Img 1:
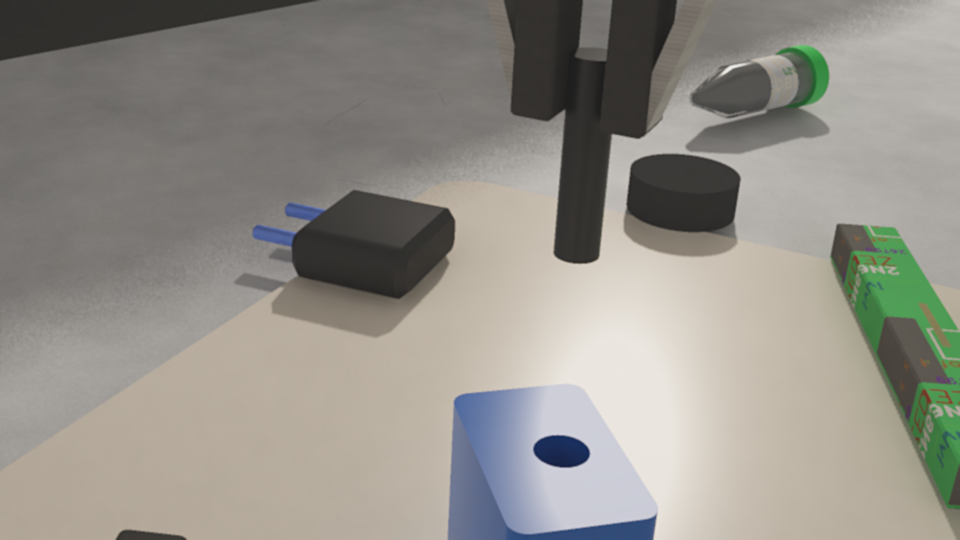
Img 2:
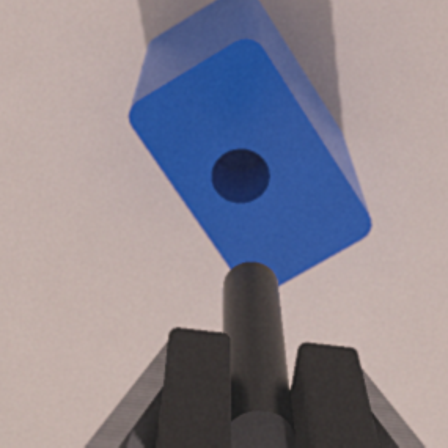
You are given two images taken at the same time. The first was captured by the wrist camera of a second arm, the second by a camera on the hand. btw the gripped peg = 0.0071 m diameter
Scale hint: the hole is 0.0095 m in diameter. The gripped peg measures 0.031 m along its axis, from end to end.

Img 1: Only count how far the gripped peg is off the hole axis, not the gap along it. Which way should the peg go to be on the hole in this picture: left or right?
right

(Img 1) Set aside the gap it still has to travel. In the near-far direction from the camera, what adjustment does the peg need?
Move it nearer the camera.
